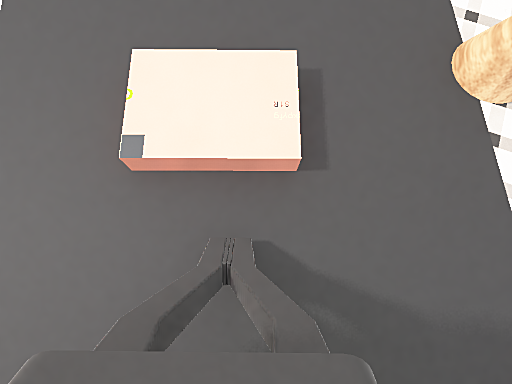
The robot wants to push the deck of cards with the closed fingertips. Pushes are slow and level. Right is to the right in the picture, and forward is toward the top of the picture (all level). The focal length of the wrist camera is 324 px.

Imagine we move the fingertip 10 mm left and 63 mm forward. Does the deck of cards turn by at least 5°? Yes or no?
No

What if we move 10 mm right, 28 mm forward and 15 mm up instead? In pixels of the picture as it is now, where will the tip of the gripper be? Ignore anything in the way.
(253, 179)

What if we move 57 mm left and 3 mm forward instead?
(108, 241)

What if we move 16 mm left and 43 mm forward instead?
(201, 161)
